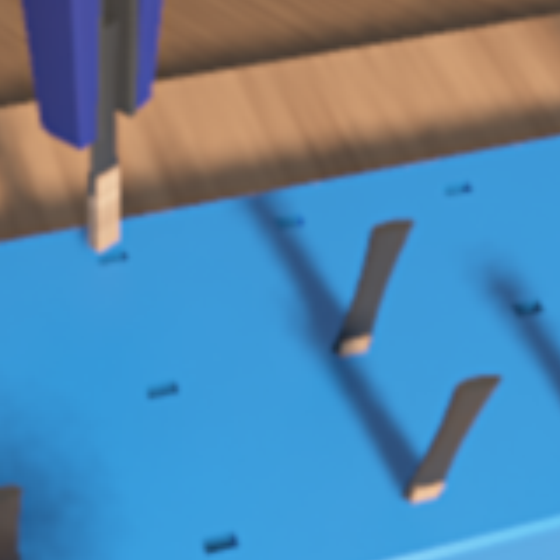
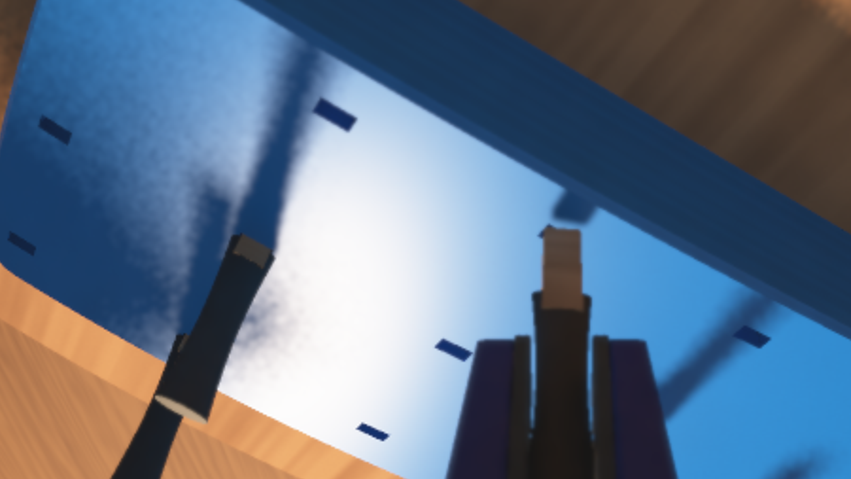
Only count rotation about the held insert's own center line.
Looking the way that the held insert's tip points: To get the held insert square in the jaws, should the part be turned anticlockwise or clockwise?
Anticlockwise
